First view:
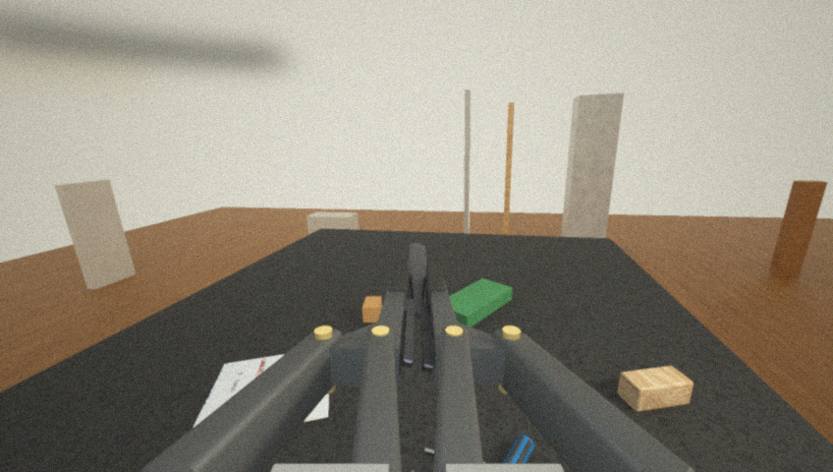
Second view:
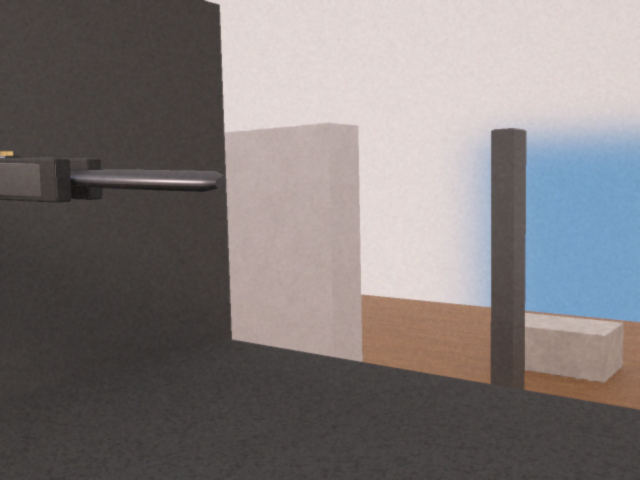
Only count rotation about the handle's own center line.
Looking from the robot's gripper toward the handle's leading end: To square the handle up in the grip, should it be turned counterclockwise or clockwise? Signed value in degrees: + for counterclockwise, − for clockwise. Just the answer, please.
15
